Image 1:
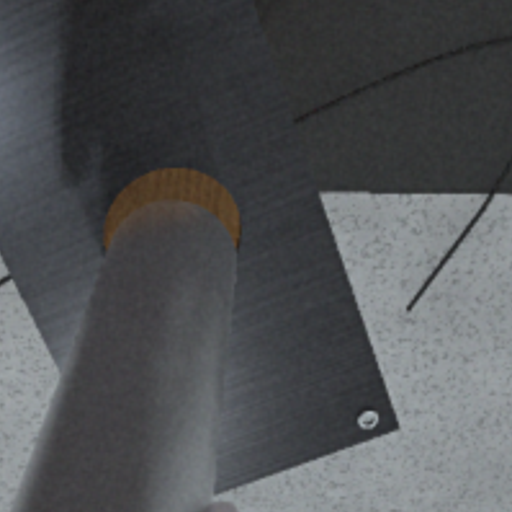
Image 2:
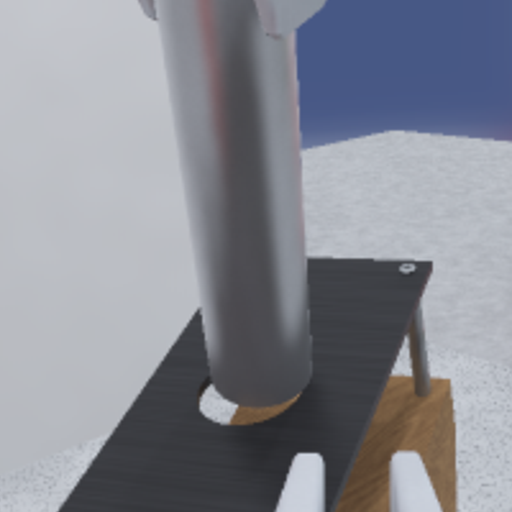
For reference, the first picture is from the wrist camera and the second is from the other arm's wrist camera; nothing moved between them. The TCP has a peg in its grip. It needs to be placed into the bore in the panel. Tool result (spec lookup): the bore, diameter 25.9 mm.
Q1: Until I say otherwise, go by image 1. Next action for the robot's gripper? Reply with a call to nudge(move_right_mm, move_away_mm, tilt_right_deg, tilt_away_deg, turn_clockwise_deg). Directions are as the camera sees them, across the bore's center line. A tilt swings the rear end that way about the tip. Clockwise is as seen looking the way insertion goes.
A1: nudge(1.2, -4.3, 9, 2, 0)
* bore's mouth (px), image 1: (172, 235)
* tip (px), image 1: (171, 261)
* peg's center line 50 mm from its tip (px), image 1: (141, 391)
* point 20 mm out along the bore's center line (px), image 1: (181, 277)
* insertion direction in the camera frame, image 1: [0.01, -0.49, 0.87]
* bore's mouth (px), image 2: (250, 388)
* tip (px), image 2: (261, 371)
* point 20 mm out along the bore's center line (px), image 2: (232, 320)
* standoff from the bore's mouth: 2.2 mm
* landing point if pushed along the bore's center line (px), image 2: (263, 378)
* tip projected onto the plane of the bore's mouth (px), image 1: (170, 257)
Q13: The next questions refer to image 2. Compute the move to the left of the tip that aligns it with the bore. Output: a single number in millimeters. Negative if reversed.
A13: 3.7
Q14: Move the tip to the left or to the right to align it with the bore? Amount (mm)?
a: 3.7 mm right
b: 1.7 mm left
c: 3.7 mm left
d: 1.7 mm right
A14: c
